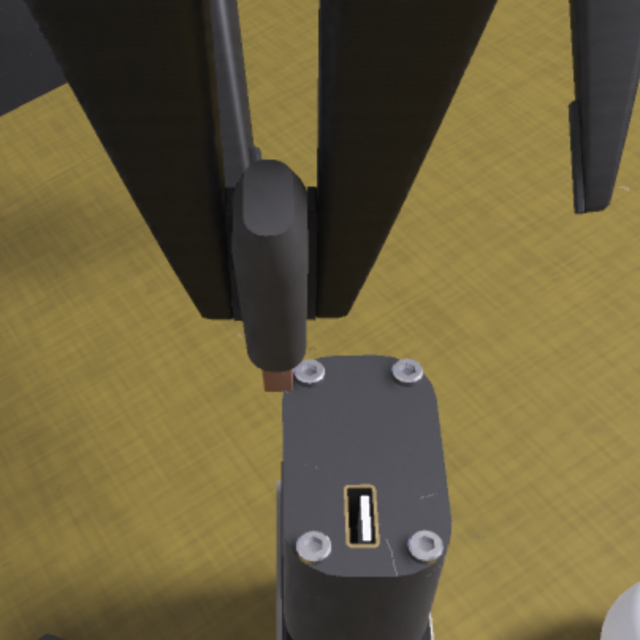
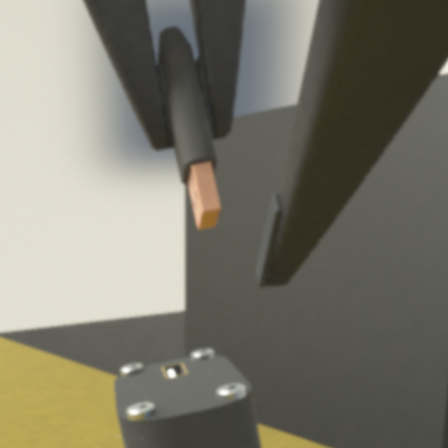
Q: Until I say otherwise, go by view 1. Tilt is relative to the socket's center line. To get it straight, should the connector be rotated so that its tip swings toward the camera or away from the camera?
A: Toward the camera

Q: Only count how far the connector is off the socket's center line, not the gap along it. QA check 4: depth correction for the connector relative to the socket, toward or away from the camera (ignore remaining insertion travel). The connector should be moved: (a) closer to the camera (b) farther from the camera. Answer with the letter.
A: a

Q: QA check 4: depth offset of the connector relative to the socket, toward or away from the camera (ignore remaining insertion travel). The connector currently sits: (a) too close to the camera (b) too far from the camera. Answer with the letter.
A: b

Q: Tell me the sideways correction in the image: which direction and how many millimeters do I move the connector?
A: Right, 15 mm

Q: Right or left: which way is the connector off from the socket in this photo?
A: It's off to the left.

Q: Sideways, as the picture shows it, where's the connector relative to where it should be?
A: Too far left
